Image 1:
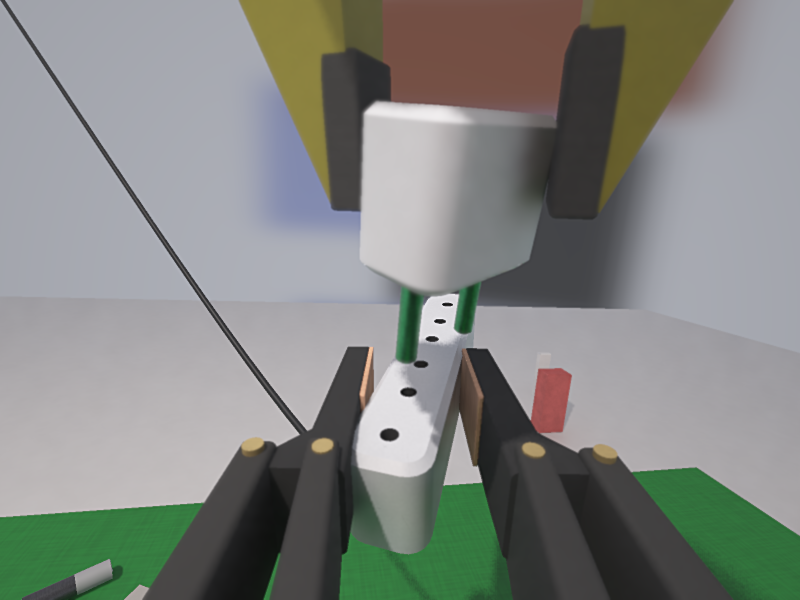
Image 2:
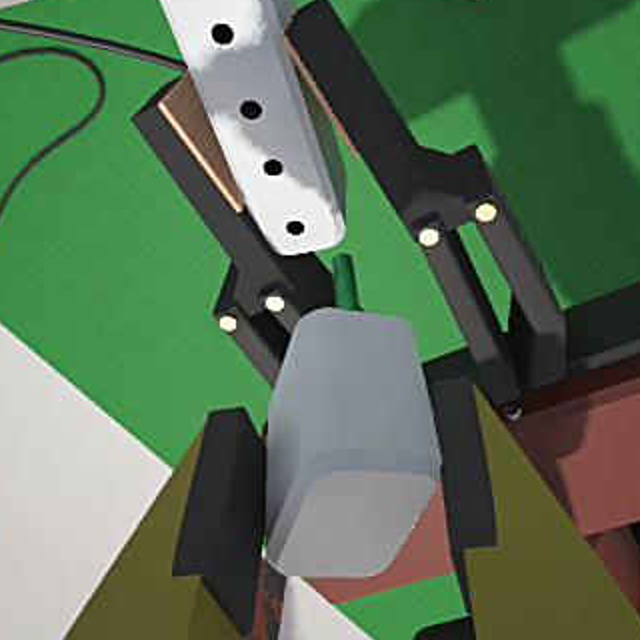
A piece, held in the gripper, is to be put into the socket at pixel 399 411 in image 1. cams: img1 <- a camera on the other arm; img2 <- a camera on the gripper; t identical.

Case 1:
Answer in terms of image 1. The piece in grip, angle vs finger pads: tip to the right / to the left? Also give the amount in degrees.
Left, 6.1 degrees

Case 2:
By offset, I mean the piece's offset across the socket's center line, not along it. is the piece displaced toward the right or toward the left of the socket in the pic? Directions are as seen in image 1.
toward the right

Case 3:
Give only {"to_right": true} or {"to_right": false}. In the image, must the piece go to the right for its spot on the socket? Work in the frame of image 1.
{"to_right": false}

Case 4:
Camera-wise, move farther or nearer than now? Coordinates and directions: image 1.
Farther

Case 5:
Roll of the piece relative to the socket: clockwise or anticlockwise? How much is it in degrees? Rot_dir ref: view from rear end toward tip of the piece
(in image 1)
Clockwise, 30.0 degrees

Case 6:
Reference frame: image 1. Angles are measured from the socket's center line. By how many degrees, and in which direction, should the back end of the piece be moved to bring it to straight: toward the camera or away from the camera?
4.5°, away from the camera

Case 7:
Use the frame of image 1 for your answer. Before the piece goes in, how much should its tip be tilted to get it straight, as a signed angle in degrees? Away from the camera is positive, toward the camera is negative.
-4.5°

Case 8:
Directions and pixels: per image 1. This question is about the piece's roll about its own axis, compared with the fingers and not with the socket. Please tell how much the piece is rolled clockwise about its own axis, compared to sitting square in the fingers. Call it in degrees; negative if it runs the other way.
28.7
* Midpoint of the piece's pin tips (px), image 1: (436,343)
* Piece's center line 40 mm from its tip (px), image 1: (463,150)
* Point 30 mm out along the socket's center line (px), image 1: (398,311)
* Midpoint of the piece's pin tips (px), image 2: (330,291)
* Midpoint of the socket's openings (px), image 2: (284,199)
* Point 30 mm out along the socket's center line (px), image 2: (267,284)
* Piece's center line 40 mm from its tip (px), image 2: (348,483)
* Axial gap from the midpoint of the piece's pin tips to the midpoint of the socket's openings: 26.6 mm
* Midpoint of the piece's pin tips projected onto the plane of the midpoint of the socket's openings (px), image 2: (334,216)
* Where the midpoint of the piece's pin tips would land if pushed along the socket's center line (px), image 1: (433,439)
